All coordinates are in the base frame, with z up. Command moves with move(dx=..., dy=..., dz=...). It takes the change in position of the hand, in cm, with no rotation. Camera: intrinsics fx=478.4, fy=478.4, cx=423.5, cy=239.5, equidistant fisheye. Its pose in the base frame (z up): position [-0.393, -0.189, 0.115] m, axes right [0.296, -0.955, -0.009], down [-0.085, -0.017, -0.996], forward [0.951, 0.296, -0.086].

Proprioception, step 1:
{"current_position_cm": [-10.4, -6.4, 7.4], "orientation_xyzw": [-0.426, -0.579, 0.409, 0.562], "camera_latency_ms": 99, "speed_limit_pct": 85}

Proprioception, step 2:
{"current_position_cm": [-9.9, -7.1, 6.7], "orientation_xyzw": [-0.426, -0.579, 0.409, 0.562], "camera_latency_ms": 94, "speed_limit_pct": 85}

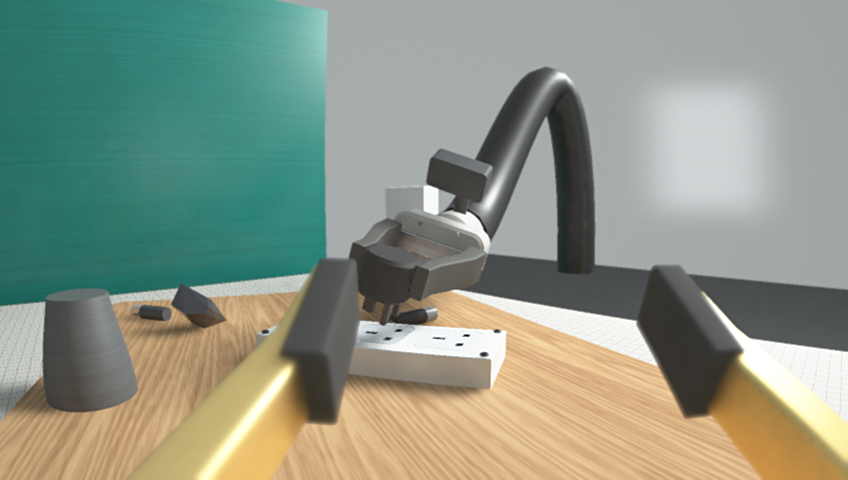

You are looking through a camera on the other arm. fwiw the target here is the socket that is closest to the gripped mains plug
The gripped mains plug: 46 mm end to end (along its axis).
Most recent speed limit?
85%
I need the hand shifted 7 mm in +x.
move(dx=0.7, dy=0.0, dz=0.0)
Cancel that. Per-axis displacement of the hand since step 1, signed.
[0.5, -0.7, -0.7]
